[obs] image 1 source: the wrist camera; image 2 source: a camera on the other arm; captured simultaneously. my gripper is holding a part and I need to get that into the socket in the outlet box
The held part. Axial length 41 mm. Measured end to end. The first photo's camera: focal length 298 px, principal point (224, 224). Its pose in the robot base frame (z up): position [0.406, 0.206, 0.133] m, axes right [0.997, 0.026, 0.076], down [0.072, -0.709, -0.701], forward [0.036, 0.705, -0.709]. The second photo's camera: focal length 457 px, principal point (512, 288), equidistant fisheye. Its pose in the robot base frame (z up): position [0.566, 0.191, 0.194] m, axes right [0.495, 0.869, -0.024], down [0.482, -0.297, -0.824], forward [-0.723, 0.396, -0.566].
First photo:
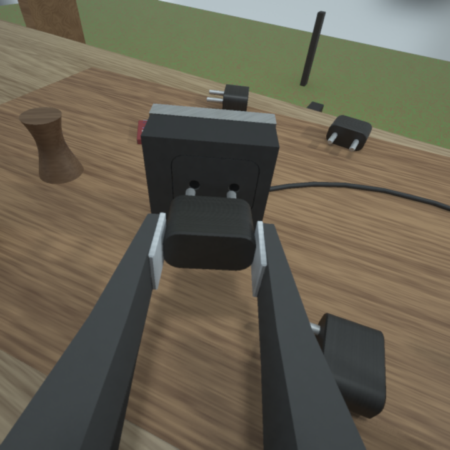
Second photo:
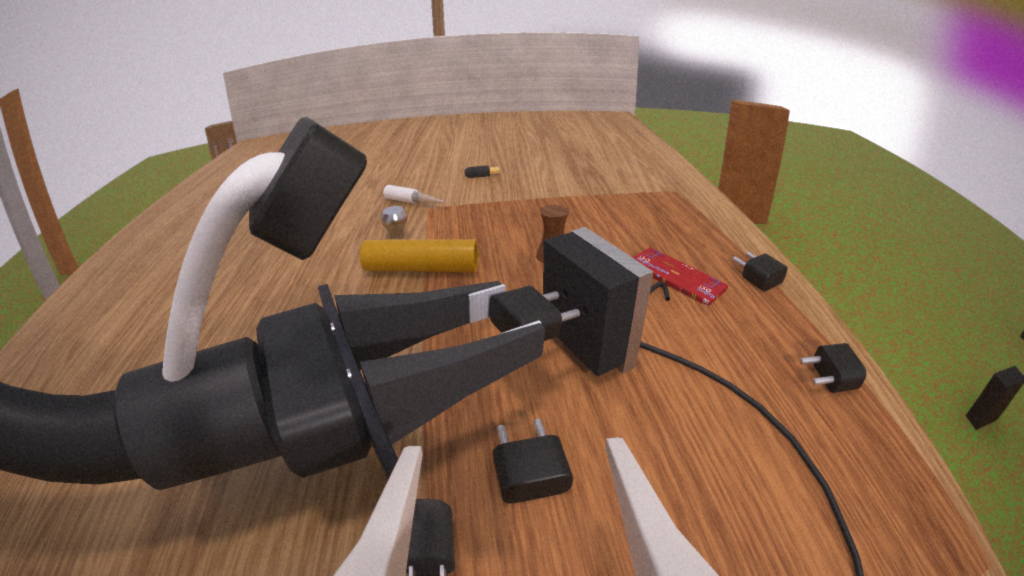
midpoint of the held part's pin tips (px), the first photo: (211, 192)
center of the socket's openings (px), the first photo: (214, 186)
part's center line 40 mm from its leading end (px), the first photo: (209, 252)
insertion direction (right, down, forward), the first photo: [0.03, -0.71, 0.70]
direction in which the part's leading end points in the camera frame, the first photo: [-0.02, -0.62, 0.78]
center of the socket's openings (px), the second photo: (574, 301)
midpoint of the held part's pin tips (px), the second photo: (567, 303)
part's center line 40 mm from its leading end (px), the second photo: (505, 321)
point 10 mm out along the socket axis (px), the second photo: (559, 307)
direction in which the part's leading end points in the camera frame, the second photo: [0.85, -0.21, 0.49]
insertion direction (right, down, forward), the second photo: [0.87, -0.30, 0.40]
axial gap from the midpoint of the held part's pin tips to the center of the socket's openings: 3.9 mm
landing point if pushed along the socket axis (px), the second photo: (572, 301)
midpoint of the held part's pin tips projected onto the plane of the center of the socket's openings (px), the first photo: (211, 187)
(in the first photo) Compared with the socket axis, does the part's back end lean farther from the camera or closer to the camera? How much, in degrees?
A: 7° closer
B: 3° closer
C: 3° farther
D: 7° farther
A
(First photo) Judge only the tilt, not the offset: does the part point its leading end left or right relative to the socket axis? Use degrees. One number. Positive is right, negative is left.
-2
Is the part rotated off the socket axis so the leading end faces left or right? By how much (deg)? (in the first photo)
left, 2°
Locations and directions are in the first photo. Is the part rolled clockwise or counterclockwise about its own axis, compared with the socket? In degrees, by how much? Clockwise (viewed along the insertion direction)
clockwise, 1°
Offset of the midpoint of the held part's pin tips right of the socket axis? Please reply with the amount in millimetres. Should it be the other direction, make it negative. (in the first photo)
-1.3
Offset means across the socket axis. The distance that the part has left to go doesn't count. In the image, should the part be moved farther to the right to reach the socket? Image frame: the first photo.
Yes
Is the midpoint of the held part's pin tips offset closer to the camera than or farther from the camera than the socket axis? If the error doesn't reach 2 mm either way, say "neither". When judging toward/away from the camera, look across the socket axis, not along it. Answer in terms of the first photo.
neither
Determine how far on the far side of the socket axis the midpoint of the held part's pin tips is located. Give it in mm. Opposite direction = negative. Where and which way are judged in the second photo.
+1.5
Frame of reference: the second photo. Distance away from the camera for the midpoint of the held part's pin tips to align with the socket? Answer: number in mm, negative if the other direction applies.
-1.5
